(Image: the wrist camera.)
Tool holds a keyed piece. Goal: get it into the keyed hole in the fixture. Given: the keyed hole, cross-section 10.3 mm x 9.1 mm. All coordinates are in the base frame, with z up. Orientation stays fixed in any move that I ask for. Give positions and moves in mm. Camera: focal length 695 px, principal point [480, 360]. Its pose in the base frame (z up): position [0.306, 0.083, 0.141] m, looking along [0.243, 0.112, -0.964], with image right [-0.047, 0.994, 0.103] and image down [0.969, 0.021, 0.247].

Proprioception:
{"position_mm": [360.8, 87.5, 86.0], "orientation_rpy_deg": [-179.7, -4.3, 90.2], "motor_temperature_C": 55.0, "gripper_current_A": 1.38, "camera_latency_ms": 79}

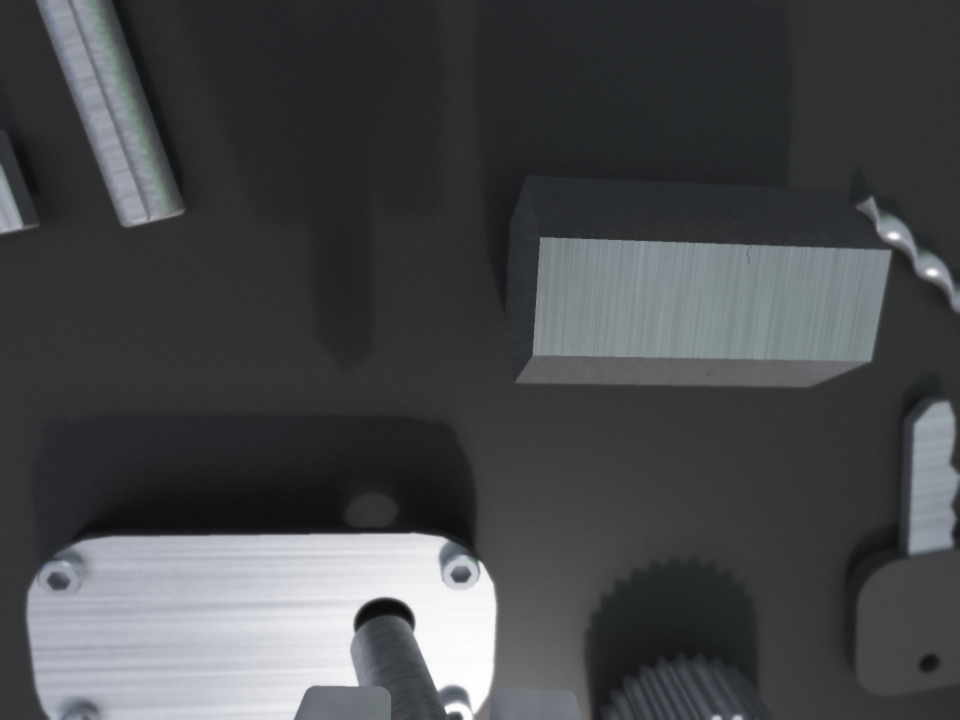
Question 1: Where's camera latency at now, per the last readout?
79 ms
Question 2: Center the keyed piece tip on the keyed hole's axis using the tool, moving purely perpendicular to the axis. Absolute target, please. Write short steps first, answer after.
Now at [360.8, 87.5, 86.0]
Move by [7.3, 0.1, 0.0]
x: 360.8 + 7.3 = 368.1
y: 87.5 + 0.1 = 87.6
z: 86.0 + 0.0 = 86.0
Final answer: [368.1, 87.6, 86.0]
